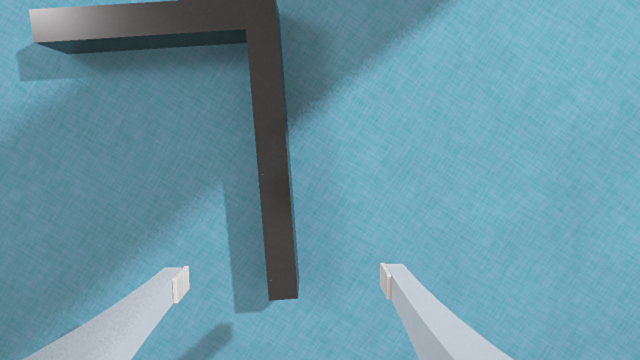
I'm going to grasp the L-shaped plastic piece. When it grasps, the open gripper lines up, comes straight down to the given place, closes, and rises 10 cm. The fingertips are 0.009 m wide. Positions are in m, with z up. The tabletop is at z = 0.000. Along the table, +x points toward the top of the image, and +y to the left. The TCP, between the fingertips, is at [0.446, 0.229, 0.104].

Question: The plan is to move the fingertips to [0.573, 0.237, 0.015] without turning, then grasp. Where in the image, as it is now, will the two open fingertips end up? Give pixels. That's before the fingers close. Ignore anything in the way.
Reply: [212, 8] and [341, 8]

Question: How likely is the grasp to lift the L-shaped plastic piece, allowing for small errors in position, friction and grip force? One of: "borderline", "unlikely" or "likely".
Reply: unlikely

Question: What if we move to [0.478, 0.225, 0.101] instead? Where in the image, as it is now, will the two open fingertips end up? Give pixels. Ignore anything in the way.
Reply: [198, 192] and [389, 190]

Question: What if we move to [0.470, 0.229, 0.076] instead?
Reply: [205, 203] and [370, 201]

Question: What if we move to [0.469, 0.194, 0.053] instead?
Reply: [285, 198] and [430, 197]

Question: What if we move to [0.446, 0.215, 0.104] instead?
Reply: [225, 276] and [415, 273]
